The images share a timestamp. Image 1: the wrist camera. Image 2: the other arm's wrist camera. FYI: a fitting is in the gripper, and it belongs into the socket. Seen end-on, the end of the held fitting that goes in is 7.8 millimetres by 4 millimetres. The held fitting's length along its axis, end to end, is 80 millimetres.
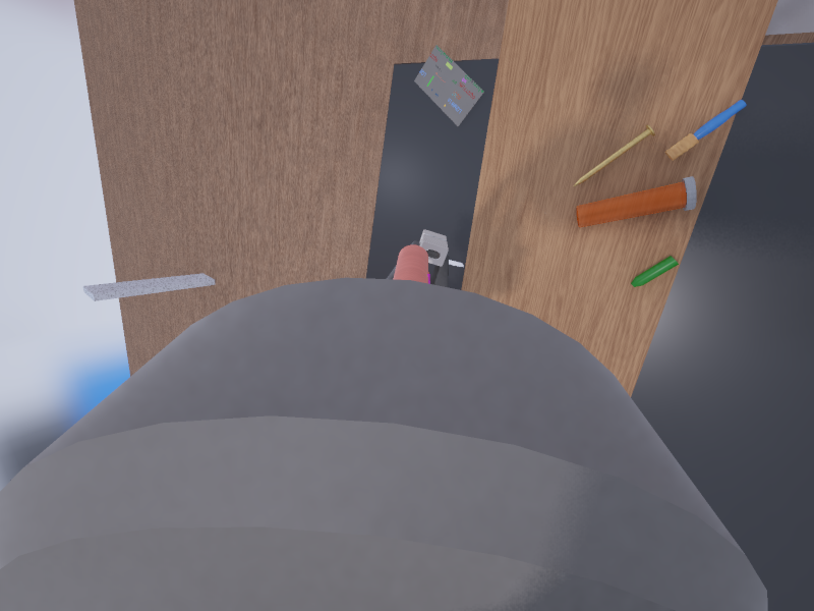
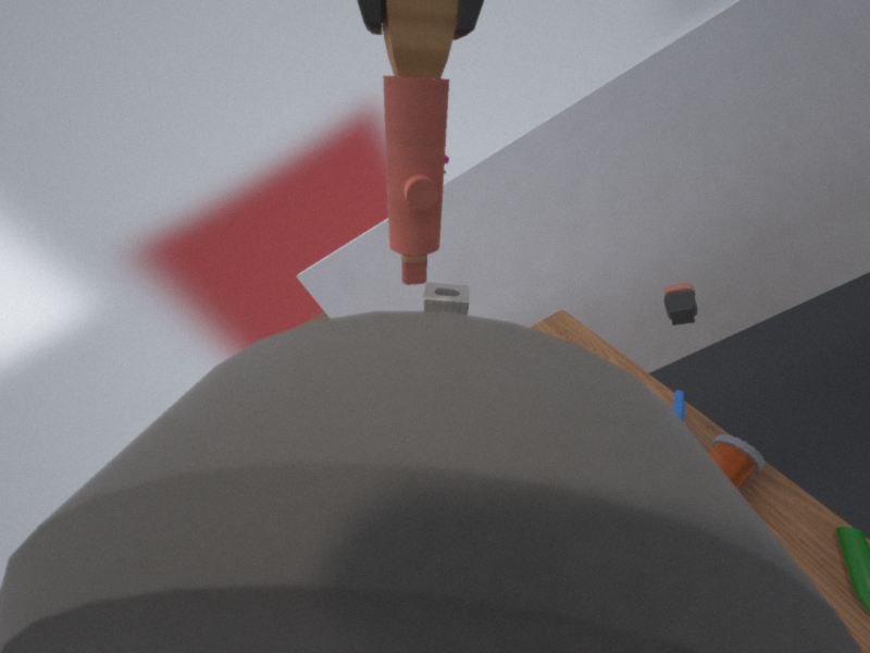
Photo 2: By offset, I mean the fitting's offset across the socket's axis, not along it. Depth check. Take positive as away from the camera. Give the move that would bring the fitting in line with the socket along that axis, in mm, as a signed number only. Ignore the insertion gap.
-1
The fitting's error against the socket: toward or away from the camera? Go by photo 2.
Away
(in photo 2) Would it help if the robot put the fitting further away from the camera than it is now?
No
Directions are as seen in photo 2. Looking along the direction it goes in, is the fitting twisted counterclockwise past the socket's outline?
Yes.
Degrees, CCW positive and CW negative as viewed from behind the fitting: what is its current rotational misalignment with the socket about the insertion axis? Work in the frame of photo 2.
16°
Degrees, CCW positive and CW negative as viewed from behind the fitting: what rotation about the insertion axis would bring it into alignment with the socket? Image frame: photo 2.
-16°
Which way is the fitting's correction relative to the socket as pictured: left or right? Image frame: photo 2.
Right
